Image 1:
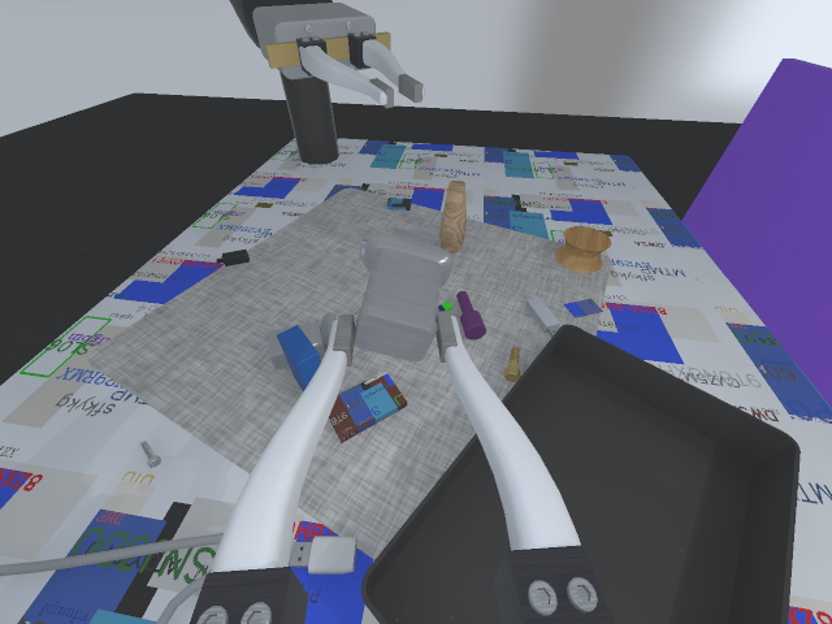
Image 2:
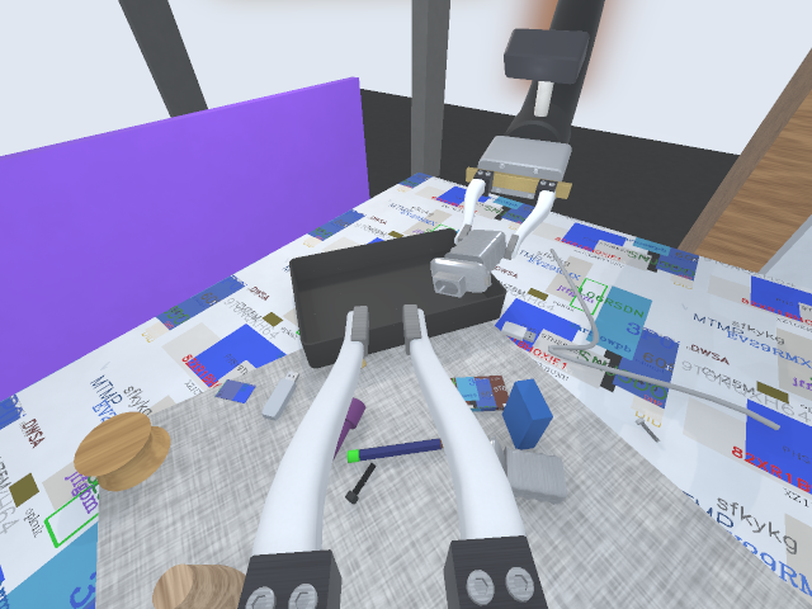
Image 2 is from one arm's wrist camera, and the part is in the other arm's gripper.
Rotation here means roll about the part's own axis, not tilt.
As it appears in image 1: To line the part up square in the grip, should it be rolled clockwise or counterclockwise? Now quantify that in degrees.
Counterclockwise, 14.0°
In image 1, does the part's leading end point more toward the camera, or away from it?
Away
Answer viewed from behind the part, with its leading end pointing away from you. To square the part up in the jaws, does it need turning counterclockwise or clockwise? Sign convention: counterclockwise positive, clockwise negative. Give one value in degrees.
14.0
